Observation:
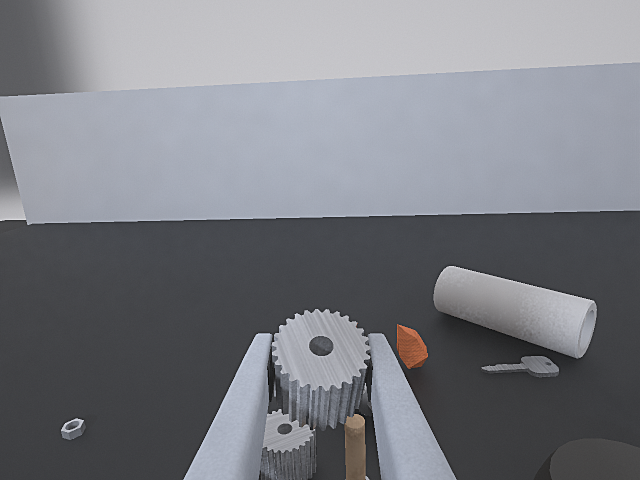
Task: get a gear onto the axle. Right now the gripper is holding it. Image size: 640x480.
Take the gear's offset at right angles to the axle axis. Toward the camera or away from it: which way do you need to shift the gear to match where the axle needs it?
Away

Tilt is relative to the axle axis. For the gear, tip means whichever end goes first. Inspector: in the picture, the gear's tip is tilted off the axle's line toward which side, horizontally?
Left

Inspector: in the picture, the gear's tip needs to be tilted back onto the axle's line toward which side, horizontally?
Right

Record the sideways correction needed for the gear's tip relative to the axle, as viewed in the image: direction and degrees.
Right, 5°

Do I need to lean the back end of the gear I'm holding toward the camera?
No.

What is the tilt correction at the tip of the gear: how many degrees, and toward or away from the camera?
22° toward the camera

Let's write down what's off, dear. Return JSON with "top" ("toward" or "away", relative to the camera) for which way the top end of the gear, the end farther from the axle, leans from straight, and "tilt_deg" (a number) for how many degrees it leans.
{"top": "toward", "tilt_deg": 22}

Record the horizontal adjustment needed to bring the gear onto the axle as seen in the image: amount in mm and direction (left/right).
11 mm right

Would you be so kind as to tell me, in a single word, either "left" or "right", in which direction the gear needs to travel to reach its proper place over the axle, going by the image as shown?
right
